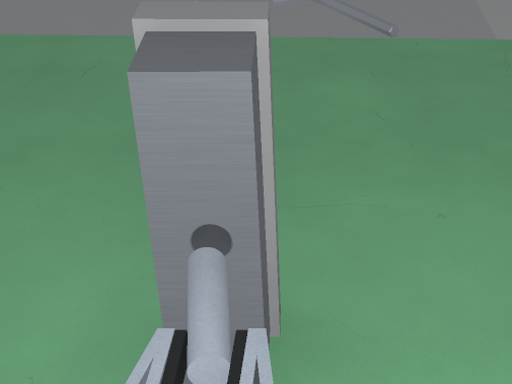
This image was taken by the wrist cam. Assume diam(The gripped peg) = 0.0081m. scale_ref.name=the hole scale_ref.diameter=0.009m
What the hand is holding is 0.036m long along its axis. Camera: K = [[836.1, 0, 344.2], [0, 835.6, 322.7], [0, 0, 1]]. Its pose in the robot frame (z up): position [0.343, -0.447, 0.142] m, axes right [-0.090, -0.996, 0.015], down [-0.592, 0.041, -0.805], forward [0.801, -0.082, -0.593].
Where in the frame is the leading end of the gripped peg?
(207, 263)
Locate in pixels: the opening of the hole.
(211, 242)
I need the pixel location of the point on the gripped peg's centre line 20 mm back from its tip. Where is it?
(208, 319)
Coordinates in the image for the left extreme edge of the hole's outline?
(191, 239)
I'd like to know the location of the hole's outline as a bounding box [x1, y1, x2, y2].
[191, 225, 231, 259]
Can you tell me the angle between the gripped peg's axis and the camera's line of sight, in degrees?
33°
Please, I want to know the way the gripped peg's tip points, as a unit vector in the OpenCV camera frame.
[-0.14, -0.60, 0.78]
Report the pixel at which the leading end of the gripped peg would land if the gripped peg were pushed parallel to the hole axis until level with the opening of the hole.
(210, 242)
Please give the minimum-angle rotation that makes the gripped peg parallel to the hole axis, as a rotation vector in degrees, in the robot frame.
[0, 1, -6]
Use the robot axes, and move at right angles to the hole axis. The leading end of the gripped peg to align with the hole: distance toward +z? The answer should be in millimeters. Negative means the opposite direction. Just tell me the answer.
-0.1
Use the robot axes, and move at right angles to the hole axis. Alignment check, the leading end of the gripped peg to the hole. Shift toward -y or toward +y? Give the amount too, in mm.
-y, 0.2 mm
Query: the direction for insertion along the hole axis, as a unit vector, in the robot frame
[1.00, -0.04, 0.00]
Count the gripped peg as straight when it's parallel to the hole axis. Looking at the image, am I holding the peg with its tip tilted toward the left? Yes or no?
Yes
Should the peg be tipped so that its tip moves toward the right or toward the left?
Its tip should move toward the right.
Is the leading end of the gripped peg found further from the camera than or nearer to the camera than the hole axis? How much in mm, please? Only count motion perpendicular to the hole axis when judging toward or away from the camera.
Nearer, 0.1 mm
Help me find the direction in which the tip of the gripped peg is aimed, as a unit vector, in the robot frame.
[1.00, 0.05, 0.02]
